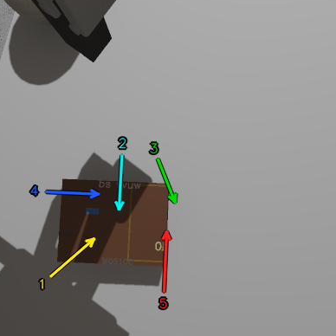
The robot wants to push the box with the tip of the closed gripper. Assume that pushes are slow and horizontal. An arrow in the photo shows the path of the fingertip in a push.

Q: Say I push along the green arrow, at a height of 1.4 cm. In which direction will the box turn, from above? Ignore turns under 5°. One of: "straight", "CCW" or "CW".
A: CW
